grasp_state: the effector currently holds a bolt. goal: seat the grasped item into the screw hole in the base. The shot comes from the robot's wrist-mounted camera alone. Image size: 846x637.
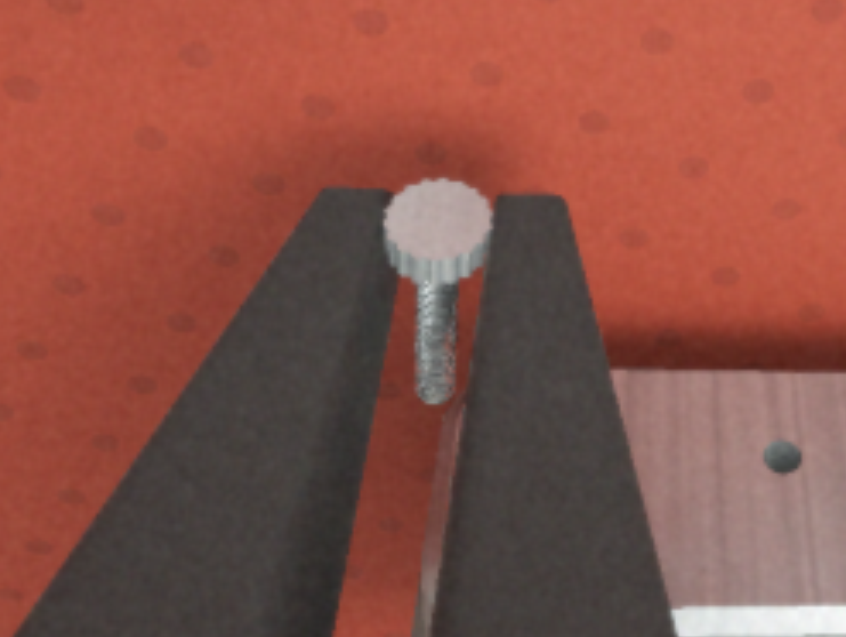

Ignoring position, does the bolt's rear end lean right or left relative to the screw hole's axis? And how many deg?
3 degrees right

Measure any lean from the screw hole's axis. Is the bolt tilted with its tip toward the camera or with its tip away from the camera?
It's tilted 6° with its tip away from the camera.
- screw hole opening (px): (782, 456)
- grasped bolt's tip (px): (436, 389)
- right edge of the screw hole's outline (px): (801, 457)
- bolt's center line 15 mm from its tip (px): (437, 304)
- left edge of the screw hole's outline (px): (762, 456)
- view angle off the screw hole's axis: 37 degrees
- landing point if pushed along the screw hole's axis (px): (438, 441)
